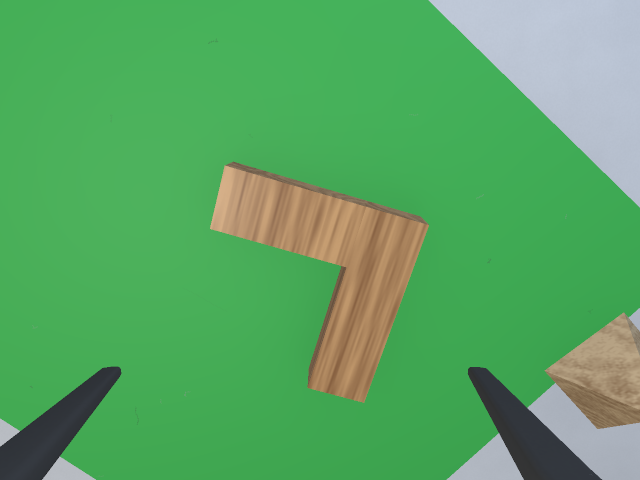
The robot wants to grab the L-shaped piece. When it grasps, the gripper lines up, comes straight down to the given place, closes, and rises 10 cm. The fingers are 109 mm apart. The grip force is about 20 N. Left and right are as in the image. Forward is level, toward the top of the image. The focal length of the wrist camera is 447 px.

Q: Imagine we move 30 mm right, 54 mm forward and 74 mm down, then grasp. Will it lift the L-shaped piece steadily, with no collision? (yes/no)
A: no
